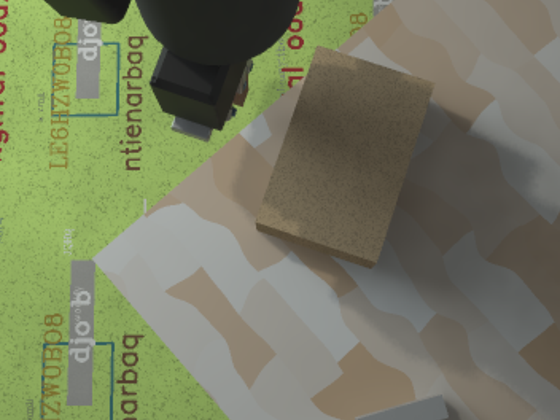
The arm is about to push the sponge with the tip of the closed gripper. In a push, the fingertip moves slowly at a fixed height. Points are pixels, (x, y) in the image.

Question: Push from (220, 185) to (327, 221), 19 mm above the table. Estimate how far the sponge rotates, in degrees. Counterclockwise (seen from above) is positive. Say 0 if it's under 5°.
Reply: 28
